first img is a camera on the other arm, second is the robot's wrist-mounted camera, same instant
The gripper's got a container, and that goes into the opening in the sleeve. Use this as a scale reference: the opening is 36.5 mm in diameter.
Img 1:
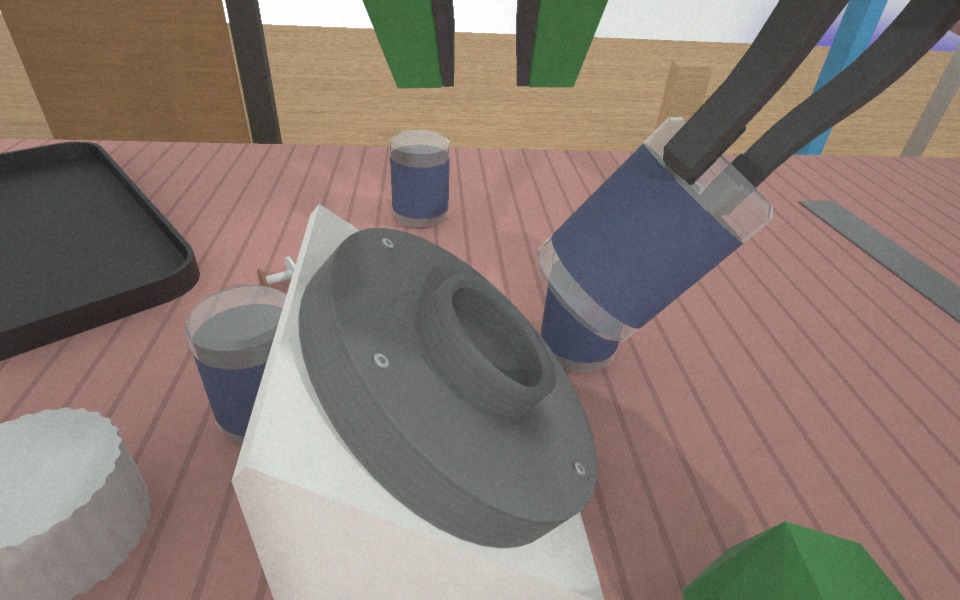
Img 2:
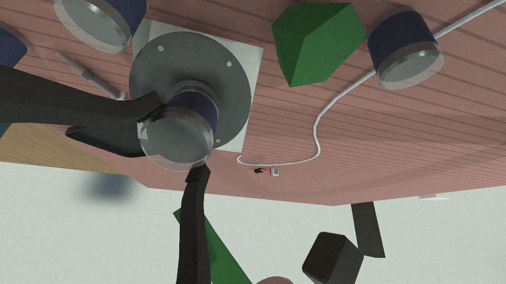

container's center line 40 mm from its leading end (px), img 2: (180, 138)
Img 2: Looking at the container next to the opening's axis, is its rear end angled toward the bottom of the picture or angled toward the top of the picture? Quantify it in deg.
down, 3°
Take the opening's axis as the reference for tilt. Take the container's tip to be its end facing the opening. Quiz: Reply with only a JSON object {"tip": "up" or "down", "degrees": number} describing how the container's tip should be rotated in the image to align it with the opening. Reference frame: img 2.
{"tip": "down", "degrees": 3}
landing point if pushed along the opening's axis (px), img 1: (515, 350)
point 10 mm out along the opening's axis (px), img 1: (526, 310)
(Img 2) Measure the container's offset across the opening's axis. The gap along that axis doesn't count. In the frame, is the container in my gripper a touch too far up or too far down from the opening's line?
up
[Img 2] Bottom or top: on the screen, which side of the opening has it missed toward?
top
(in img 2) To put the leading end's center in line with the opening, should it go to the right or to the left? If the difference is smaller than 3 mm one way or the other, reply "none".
left
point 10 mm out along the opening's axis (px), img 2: (191, 110)
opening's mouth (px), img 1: (502, 331)
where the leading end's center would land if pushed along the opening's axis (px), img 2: (200, 104)
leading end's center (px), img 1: (578, 296)
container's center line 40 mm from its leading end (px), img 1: (696, 188)
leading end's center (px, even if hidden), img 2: (194, 112)
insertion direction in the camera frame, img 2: [-0.10, -0.44, 0.89]
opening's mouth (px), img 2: (193, 107)
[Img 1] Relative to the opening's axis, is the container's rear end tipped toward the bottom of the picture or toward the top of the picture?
up
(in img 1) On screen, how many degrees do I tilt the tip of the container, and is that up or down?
2°, up
